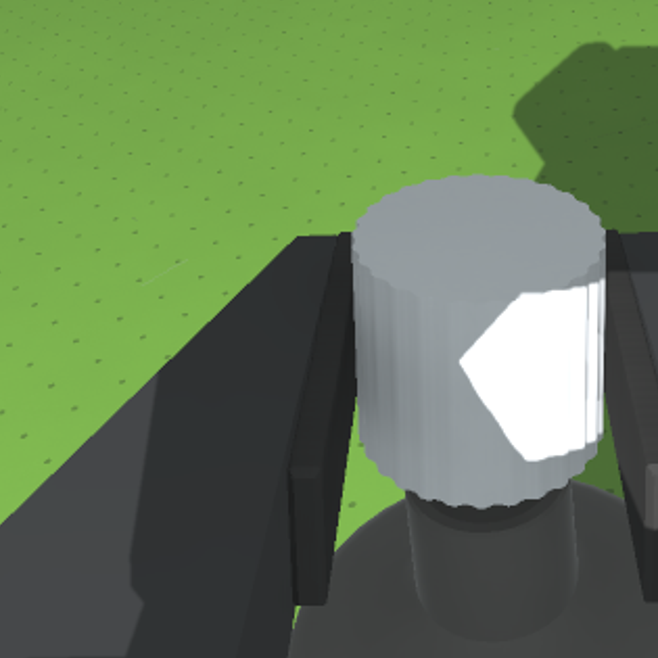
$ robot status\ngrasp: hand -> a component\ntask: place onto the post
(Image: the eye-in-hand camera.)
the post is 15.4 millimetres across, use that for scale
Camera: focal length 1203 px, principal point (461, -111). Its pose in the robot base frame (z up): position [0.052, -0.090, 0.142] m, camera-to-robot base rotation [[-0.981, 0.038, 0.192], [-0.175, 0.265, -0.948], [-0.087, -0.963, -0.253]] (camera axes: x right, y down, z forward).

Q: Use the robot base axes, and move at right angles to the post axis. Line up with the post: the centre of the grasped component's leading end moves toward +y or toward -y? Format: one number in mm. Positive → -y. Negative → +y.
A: 1.8
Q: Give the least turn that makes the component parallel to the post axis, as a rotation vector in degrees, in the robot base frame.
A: [-2, 4, 0]
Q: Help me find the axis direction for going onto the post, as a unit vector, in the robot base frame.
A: [0.00, 0.00, -1.00]
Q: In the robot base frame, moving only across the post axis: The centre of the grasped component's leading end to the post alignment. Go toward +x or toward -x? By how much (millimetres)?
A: +x, 0.3 mm
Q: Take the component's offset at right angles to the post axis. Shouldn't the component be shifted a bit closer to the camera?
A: No
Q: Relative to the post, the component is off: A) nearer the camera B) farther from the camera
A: A
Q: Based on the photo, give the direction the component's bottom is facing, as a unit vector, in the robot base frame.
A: [0.07, 0.04, -1.00]
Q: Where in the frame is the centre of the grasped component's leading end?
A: (480, 419)
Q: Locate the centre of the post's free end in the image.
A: (486, 470)
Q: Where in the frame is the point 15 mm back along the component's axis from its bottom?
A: (478, 268)
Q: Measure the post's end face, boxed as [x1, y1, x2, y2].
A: [404, 414, 570, 535]
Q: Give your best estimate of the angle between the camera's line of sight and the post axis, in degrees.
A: 50 deg
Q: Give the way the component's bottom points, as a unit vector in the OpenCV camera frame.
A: [0.01, 0.97, 0.23]
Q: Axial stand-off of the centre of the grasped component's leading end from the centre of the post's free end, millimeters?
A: 7.0 mm
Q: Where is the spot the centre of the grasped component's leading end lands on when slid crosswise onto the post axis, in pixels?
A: (480, 405)
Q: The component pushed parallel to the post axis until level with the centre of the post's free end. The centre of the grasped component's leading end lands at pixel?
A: (486, 485)
